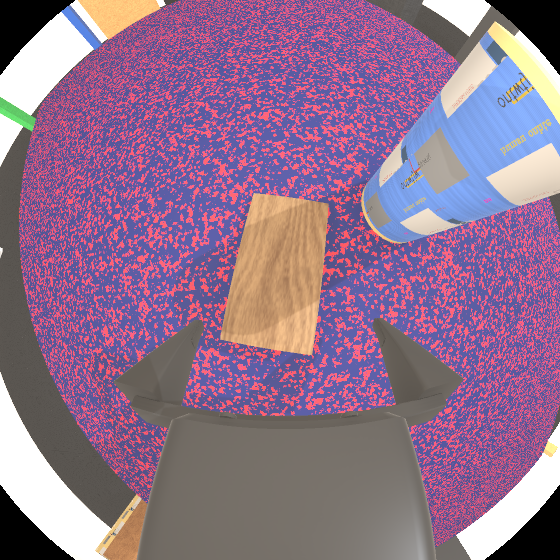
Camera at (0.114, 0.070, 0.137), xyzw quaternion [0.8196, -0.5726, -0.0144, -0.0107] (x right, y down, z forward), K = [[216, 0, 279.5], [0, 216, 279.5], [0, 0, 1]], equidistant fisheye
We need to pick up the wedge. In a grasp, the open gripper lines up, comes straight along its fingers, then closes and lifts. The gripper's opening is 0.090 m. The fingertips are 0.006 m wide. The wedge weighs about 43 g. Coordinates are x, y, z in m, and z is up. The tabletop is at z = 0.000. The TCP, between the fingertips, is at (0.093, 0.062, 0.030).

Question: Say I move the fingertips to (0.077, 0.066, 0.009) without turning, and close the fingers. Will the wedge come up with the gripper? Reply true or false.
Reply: false
